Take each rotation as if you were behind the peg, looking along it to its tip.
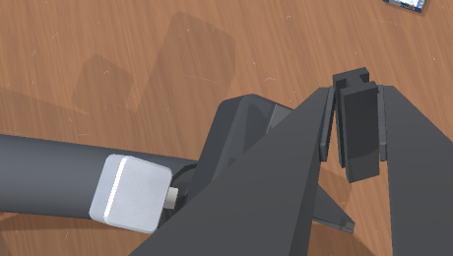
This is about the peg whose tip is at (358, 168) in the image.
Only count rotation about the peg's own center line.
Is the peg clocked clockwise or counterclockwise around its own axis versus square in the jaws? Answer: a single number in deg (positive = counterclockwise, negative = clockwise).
20
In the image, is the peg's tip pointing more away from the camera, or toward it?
away
